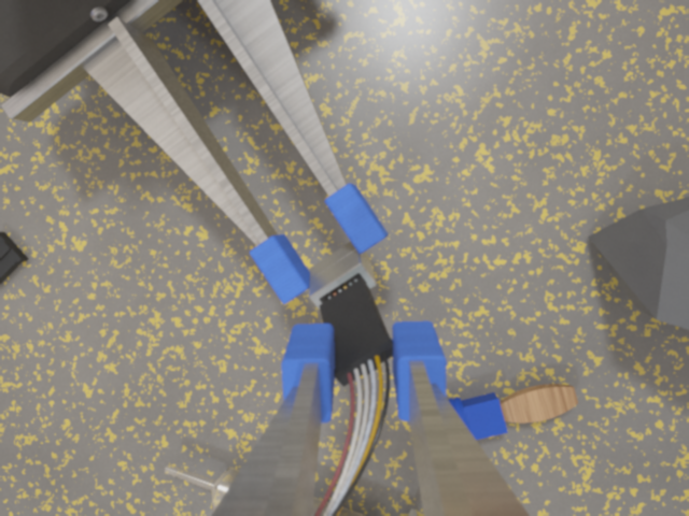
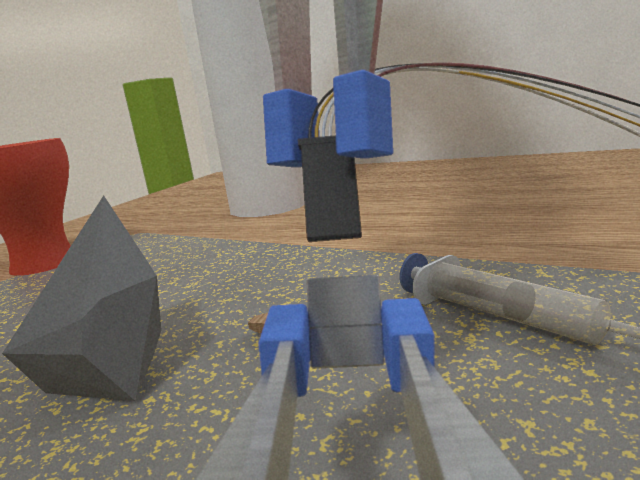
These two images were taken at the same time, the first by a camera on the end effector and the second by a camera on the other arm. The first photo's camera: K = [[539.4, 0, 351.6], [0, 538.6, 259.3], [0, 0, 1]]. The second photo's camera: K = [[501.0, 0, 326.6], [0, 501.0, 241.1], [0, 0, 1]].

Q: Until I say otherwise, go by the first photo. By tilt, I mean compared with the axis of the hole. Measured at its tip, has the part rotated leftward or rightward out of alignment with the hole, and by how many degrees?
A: Leftward, 7°

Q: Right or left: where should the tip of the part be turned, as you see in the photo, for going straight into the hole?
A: right

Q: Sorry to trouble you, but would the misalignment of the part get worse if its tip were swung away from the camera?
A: No

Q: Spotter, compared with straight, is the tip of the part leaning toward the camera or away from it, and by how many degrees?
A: Toward the camera, 9°

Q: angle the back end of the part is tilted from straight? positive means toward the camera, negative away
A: -9°

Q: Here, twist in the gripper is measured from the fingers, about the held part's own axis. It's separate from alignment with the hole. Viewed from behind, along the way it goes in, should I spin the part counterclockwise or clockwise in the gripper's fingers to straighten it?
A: clockwise

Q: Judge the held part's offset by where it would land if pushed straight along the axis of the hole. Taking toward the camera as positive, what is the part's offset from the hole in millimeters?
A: 3.3 mm

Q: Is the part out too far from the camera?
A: No

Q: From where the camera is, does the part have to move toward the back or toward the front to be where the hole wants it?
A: back
